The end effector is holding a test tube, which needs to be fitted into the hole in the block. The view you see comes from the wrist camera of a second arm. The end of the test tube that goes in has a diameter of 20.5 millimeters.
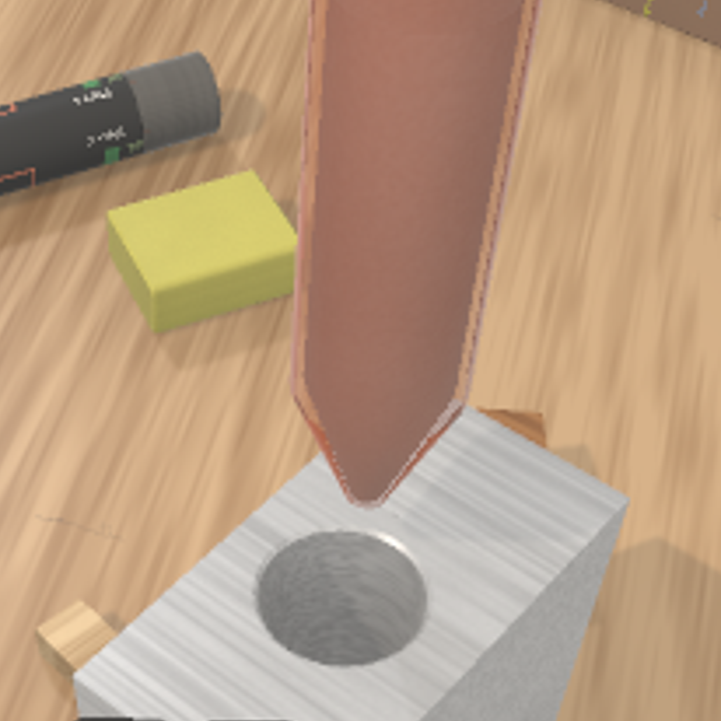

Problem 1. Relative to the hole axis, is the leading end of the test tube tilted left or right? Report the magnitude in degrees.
0°
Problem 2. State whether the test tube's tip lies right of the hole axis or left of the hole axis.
right
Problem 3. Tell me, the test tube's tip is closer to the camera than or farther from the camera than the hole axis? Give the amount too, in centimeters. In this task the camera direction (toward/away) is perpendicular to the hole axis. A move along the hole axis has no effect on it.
farther, 0.8 cm
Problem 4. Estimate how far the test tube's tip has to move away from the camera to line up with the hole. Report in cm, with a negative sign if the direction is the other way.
-0.8
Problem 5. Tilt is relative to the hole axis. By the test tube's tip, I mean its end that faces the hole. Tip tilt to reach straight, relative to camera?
2° away from the camera.
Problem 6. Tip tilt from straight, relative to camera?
2° toward the camera.
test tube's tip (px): (366, 493)
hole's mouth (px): (342, 593)
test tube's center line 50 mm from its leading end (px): (408, 136)
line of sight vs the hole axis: 38°
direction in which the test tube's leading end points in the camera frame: [0.02, 0.59, 0.81]
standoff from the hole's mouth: 1.0 cm
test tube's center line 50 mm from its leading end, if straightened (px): (404, 149)
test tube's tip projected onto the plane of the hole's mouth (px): (360, 545)
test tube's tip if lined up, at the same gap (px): (347, 542)
